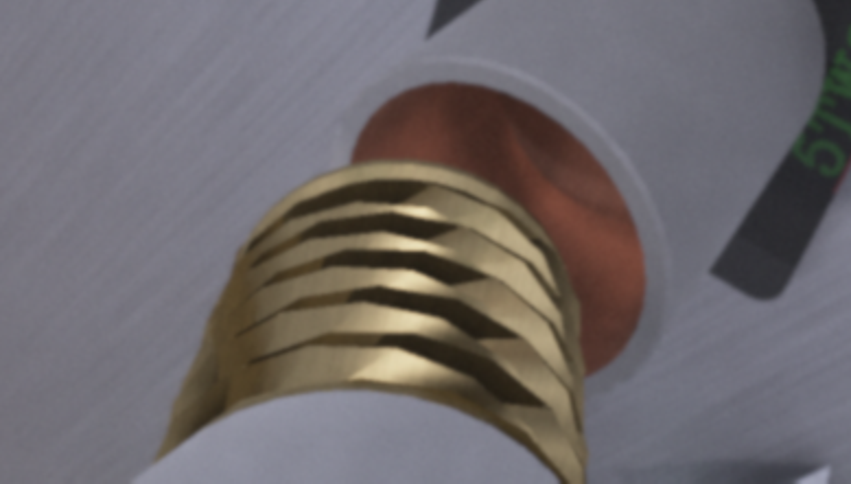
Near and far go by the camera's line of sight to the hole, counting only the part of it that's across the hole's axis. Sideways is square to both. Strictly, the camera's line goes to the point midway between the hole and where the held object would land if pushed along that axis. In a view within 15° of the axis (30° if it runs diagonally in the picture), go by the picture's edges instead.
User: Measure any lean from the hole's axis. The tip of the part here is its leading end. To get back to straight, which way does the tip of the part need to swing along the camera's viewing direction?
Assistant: Toward the camera

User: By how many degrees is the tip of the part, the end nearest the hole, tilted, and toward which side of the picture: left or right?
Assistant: 20° to the left

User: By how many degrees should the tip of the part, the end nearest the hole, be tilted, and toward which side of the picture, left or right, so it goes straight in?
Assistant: 20° to the right

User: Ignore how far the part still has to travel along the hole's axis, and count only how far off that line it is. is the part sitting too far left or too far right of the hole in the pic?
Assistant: too far left
